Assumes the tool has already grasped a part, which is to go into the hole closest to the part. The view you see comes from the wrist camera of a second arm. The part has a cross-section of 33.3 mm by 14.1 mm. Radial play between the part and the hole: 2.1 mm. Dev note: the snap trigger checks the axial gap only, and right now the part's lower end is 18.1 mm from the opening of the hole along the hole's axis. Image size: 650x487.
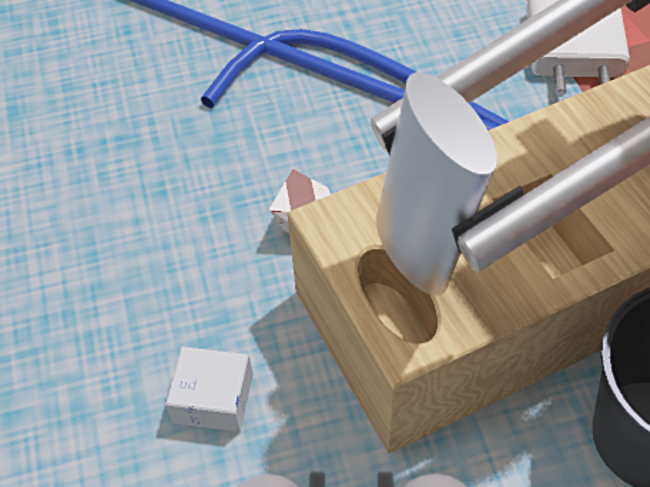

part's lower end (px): x=411, y=249
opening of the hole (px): x=397, y=292
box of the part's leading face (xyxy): [375, 206, 447, 295]
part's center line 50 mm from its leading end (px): x=444, y=141
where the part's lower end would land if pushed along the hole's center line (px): x=408, y=283
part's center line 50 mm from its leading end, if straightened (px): x=421, y=131
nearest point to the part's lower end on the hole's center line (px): x=399, y=259
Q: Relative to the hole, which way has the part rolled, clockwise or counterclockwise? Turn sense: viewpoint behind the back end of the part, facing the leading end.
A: counterclockwise
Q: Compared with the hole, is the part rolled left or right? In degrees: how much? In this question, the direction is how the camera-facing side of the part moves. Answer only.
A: right, 3 deg
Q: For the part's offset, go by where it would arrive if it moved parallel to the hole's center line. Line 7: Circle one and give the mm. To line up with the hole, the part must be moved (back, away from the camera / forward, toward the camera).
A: Forward, toward the camera, 3.6 mm
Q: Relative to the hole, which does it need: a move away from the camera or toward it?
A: toward
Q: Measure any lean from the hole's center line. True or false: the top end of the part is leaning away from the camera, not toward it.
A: False
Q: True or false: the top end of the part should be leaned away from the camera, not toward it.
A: True
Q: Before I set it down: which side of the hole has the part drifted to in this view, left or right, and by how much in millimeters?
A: Right, 3.2 millimeters
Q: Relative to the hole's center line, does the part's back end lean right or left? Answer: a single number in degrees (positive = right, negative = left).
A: 7
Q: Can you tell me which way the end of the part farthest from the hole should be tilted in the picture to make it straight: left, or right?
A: Left
